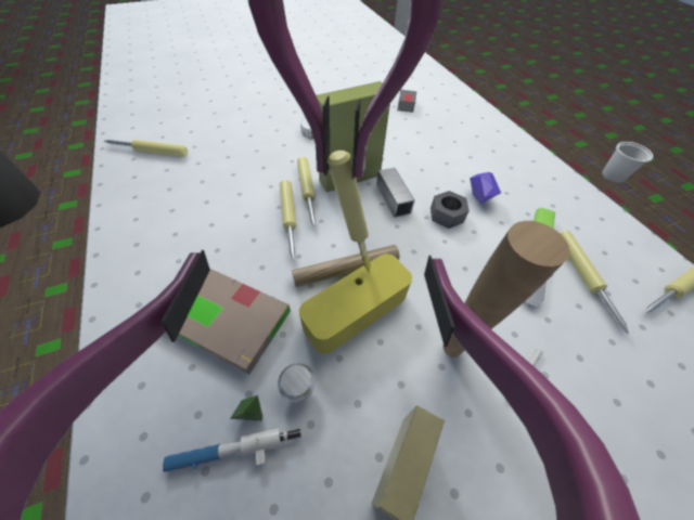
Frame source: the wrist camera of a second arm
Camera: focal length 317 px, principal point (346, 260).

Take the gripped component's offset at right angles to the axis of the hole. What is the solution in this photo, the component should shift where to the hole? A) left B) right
A

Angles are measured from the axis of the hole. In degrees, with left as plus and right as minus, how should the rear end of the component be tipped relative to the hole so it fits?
-15°

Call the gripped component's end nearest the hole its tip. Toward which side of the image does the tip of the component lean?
Right

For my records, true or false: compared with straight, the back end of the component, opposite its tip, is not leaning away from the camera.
False

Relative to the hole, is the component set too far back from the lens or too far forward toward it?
Too far back from the lens, 9.7 mm.

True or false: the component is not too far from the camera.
False
